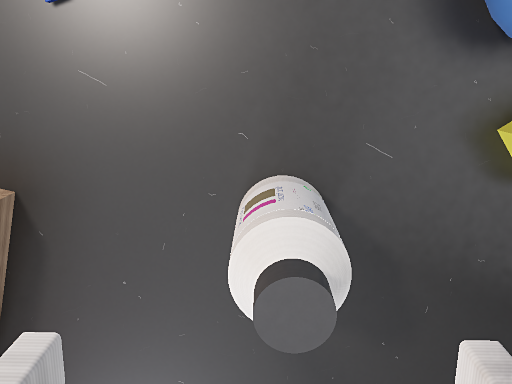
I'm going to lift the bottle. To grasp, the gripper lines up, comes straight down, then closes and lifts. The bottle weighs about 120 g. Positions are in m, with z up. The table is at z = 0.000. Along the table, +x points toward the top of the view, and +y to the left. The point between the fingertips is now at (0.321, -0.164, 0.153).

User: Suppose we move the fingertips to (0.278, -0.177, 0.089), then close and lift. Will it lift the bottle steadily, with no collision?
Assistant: No.
